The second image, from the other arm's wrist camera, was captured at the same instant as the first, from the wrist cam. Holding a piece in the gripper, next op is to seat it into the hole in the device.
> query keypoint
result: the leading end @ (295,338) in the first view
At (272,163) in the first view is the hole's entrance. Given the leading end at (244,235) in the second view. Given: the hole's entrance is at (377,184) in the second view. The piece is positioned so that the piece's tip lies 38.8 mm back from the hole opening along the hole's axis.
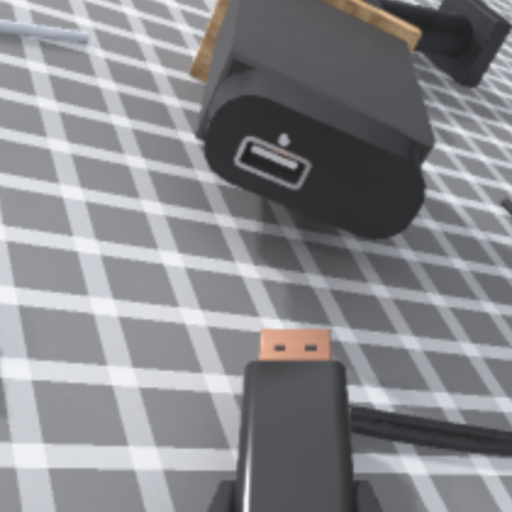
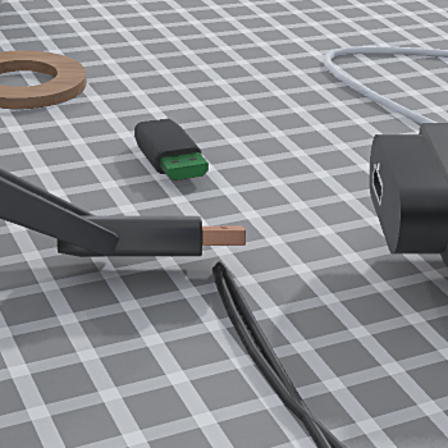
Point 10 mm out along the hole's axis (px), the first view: (271,186)
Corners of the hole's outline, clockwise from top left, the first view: (248,139), (307,164), (296,185), (238,161)
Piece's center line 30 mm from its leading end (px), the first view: (295,460)
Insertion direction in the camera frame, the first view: [-0.01, -0.61, 0.79]
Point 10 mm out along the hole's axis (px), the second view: (343,184)
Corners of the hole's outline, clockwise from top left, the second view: (374,166), (382,186), (380,203), (373,182)
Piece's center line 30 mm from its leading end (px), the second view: (136,235)
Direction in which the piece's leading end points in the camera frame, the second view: [0.99, -0.02, 0.12]
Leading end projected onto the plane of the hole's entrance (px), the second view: (379,235)
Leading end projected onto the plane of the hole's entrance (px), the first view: (295,225)

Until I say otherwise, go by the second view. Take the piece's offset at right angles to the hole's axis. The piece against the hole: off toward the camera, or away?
toward the camera

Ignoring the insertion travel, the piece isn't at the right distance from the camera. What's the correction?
Move it farther from the camera.

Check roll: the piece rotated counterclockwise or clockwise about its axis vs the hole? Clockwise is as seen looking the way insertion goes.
Counterclockwise

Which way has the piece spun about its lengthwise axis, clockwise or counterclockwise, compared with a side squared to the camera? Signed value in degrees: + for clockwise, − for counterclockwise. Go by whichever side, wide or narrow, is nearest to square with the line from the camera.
5

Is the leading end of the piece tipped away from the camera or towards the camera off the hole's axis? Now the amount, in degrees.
0°
